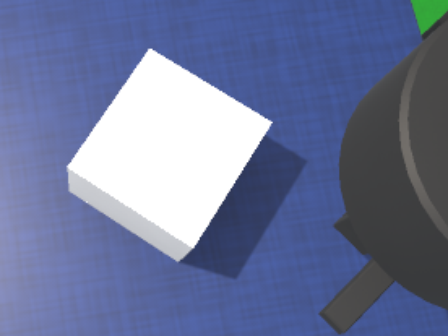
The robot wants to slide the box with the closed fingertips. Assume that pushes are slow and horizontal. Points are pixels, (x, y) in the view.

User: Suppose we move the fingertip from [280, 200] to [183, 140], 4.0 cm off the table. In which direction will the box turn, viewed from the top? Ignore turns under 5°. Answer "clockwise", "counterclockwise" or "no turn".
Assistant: counterclockwise
